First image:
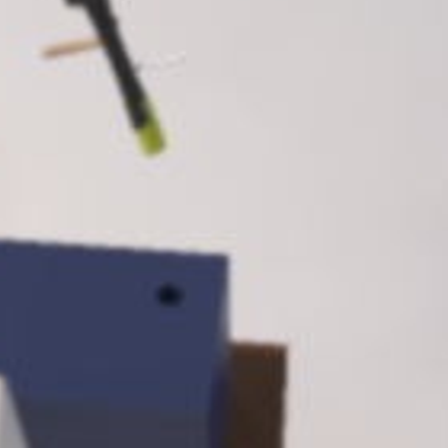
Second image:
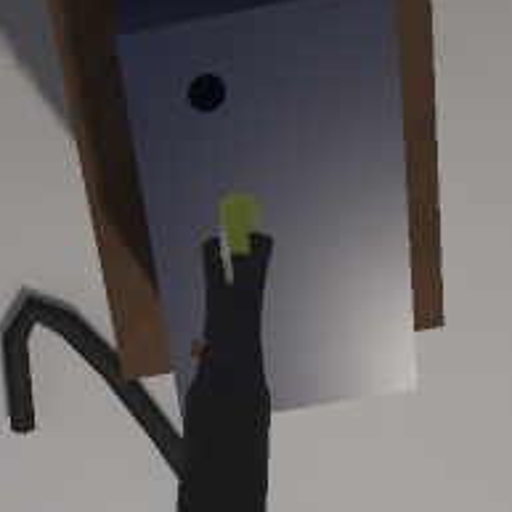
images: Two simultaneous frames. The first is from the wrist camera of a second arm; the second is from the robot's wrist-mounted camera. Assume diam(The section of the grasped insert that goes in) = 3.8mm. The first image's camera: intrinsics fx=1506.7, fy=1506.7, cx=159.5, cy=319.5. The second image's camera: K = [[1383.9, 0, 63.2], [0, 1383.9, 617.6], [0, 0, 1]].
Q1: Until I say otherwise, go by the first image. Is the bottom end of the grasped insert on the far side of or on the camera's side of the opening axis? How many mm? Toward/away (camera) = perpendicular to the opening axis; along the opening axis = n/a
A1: camera's side, 1.1 mm
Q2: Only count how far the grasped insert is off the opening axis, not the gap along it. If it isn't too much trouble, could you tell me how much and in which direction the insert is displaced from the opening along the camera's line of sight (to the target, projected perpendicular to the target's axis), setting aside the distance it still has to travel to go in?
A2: 1.1 mm toward the camera
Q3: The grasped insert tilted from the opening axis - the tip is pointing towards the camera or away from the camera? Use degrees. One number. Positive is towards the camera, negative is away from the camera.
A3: 12
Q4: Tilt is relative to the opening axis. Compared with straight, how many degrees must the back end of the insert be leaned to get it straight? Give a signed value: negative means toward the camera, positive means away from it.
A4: -12°
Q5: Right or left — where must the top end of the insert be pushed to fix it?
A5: It must be pushed to the right.
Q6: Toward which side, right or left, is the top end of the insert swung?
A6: left
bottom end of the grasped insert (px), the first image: x=154, y=148
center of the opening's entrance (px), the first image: x=170, y=294
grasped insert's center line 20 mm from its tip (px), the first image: x=106, y=27
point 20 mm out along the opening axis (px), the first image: x=165, y=206
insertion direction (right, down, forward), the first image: [0.04, 0.64, 0.77]
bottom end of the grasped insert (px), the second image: x=239, y=206
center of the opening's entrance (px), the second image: x=206, y=93
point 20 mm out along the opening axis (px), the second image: x=217, y=153
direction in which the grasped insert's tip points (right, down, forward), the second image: [0.11, -0.84, 0.53]
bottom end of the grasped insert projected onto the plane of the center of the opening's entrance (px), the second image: x=218, y=99
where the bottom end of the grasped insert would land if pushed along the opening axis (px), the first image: x=163, y=300
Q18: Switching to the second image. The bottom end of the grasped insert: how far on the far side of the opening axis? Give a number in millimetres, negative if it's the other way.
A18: 1.0
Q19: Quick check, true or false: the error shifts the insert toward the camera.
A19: False
